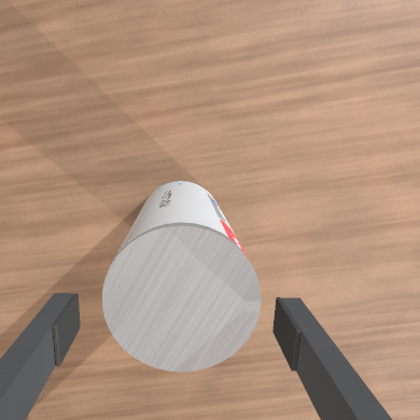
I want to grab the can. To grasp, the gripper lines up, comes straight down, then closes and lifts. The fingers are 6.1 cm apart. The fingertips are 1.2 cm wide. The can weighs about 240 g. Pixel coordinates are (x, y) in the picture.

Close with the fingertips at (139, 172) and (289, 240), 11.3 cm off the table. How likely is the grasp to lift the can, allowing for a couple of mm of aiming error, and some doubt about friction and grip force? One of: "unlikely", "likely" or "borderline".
unlikely
